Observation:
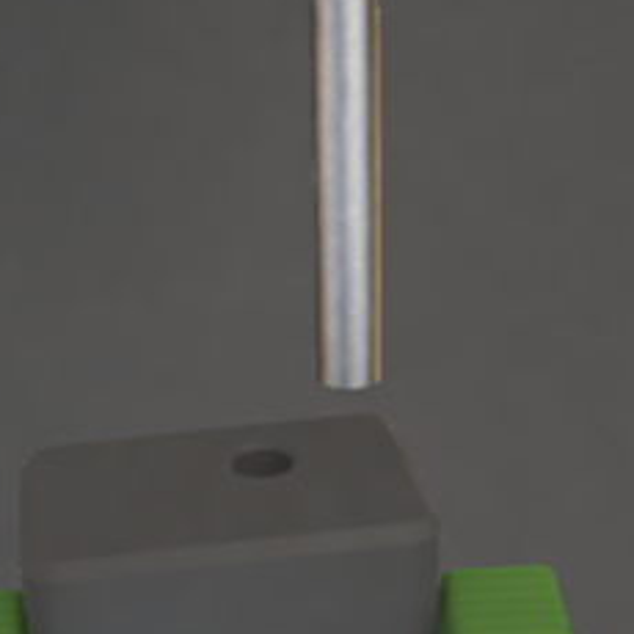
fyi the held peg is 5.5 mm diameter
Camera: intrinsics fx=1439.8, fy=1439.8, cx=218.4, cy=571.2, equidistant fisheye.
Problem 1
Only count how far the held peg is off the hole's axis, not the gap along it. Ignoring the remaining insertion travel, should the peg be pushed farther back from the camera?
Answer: Yes.
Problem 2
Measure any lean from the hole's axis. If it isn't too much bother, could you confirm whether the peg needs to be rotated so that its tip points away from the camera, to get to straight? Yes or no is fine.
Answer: Yes
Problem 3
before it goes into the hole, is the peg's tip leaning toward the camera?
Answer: yes
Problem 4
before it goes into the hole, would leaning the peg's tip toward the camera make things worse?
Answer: yes
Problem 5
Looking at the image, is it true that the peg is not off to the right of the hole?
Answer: No
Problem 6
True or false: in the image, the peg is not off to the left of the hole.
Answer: True
